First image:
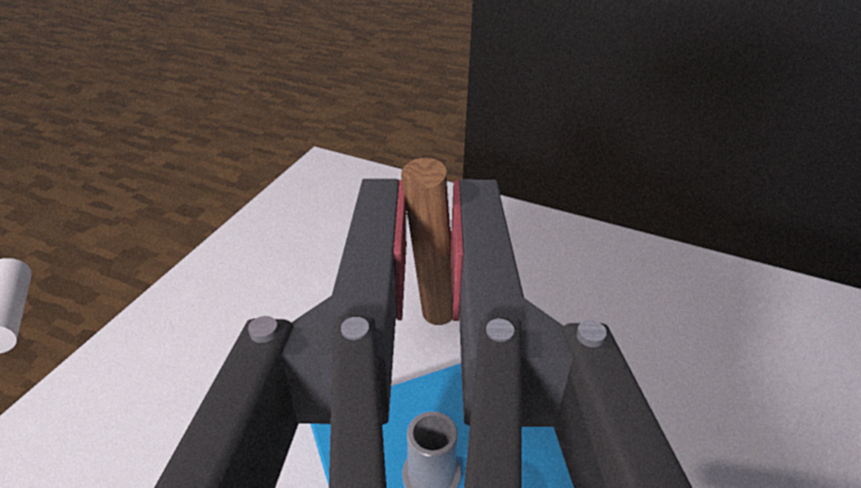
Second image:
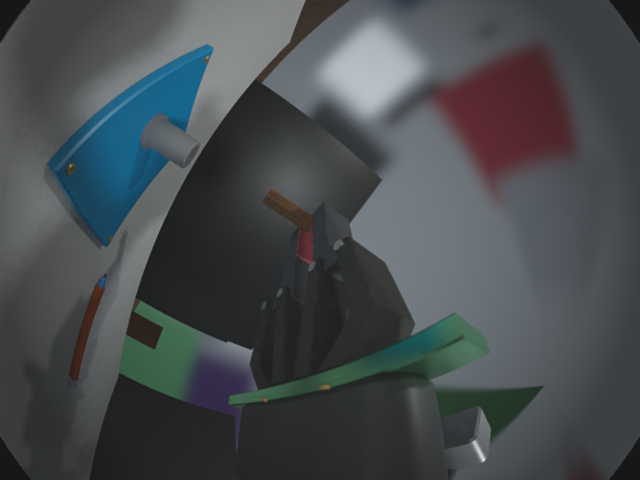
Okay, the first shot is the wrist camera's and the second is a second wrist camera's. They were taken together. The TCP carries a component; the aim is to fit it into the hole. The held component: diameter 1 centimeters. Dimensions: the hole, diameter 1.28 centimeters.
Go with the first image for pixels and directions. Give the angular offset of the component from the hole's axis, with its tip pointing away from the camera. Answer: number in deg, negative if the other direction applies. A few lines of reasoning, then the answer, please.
Tip at (439, 310)
50 mm back along its center line: (424, 180)
If it were straight, that would be at (444, 160)
The difference has a component of 18.0 px toward the camera
At about 2.44 px/mm, that's 18.0 / 2.44 = 7.4 mm
Its tail end leans asin(7.4 / 50) = 9° that way, so its tip points away from the camera
Answer: 9

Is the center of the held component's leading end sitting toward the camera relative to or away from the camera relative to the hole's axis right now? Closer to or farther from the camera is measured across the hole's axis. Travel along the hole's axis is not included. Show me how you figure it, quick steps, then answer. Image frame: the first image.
The first image: tip at (439, 310), hole at (432, 432)
The second image: tip at (266, 195), hole at (191, 155)
Let g be the gap along the axis, d the offset away from the first image's camera, and s the offset to the right in the first image
s ≈ 1.0 mm
In the first image it looks 33.1 mm out along the axis: 0.53 g + 0.85 d = 33.1
In the second image it looks 47.9 mm out along the axis: 0.97 g + 0.2 d + 0.12 s = 47.9
Solving: g = 47.3 mm, d = 9.4 mm
Answer: Away

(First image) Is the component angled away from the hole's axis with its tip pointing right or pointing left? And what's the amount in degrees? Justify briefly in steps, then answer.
Tip at (439, 310)
50 mm back along its center line: (424, 180)
If it were straight, that would be at (444, 160)
The difference has a component of 18.8 px left
At about 4.43 px/mm, that's 18.8 / 4.43 = 4.2 mm
Its tail end leans asin(4.2 / 50) = 5° that way, so its tip points right
Answer: 5° right
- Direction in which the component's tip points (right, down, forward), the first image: [0.08, 0.66, 0.75]
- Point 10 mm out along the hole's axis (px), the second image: (206, 165)
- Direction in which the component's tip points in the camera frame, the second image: [-0.81, -0.53, -0.25]
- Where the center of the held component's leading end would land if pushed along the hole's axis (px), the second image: (198, 150)
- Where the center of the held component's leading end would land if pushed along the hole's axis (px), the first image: (436, 407)

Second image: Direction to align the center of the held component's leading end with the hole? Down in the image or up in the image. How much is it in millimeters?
4.0 mm down

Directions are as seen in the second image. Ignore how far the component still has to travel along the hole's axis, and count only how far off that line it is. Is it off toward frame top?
Yes
